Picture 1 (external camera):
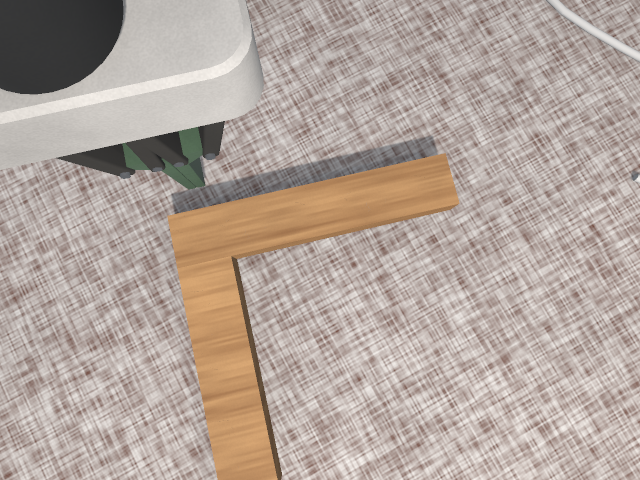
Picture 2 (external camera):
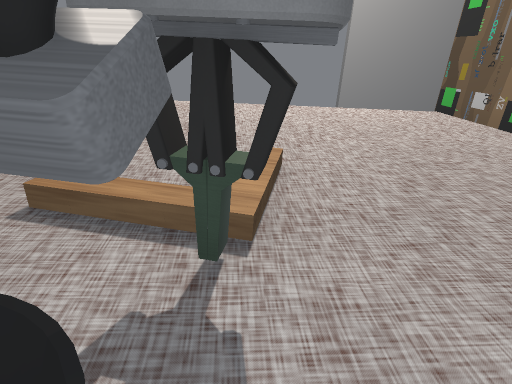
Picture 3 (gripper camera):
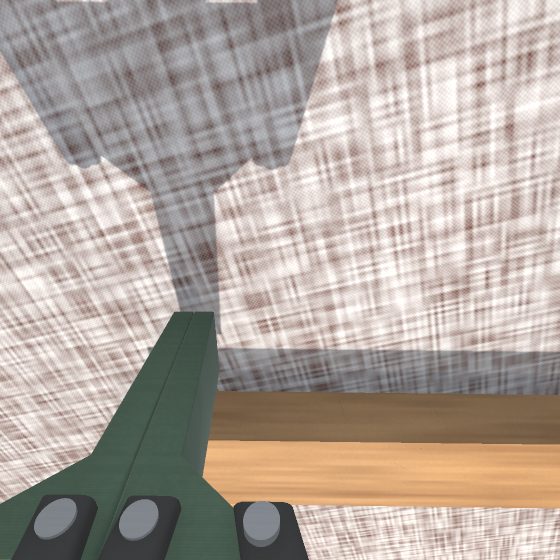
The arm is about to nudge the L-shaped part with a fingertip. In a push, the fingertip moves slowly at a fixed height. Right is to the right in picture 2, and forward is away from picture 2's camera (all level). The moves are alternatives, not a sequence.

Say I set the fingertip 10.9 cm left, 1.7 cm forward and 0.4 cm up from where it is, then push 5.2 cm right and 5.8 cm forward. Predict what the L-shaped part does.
It slides, and turns clockwise by about 15° (seen from above).

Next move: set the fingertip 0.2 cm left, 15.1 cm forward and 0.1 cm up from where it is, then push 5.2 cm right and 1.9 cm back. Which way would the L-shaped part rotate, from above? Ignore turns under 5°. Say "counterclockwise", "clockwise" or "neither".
clockwise

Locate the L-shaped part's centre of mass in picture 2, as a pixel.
(200, 188)

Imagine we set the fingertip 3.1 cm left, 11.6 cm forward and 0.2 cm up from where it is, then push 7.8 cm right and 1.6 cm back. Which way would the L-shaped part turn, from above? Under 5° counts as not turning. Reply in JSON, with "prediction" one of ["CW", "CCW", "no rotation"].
{"prediction": "CW"}

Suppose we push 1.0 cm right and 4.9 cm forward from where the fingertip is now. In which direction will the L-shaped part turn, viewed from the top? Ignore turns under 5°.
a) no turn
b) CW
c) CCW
c

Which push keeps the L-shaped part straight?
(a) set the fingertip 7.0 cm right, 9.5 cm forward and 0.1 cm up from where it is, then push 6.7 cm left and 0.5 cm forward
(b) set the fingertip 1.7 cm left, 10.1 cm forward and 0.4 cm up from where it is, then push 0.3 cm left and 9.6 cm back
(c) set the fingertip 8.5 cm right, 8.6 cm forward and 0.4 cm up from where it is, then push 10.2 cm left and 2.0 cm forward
(b)

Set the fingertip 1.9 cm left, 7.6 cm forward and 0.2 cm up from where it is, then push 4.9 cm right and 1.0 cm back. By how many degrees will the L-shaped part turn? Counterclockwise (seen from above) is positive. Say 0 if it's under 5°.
0

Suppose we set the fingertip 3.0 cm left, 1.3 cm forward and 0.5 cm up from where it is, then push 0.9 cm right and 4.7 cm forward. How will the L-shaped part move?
It slides along with almost no turn.

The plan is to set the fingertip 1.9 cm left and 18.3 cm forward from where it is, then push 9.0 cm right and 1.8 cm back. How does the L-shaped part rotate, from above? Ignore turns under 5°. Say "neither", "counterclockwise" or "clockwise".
clockwise

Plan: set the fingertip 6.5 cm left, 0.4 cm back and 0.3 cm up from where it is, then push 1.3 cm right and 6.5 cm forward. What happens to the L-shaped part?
It slides, and turns clockwise by about 10° (seen from above).

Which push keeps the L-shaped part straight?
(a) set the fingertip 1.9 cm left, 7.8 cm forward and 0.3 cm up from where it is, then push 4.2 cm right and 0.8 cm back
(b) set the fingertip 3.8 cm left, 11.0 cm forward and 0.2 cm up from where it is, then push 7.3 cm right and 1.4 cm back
(a)

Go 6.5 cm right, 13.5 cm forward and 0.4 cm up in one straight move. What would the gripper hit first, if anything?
The L-shaped part
